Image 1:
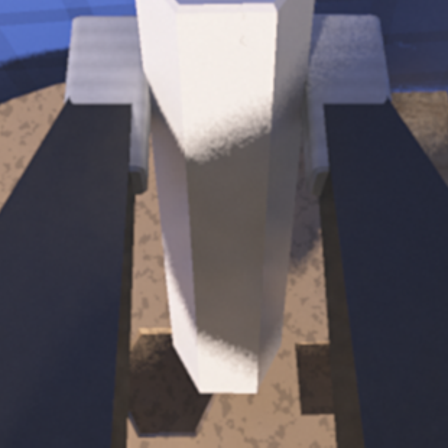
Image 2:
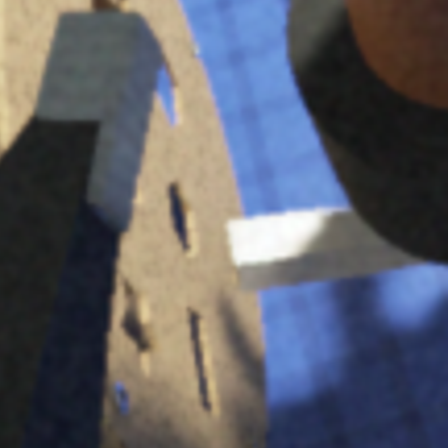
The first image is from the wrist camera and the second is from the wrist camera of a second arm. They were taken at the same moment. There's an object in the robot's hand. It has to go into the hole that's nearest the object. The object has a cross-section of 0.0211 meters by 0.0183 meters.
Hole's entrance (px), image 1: (167, 380)
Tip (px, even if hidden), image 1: (227, 346)
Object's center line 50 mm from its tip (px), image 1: (226, 200)
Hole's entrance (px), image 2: (183, 218)
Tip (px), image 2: (232, 257)
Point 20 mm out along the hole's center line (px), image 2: (251, 202)
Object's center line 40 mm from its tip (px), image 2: (375, 237)
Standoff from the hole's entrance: 11 mm
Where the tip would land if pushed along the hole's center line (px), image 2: (194, 266)
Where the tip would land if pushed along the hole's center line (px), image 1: (225, 353)

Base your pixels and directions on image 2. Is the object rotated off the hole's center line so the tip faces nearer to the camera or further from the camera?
Nearer

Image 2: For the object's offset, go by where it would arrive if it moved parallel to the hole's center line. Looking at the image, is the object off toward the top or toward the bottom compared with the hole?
It's off toward the bottom of the image.

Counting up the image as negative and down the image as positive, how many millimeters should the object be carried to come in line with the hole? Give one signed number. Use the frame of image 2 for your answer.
-13 mm

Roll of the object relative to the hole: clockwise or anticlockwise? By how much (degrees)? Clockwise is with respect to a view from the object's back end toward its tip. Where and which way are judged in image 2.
Clockwise, 2°
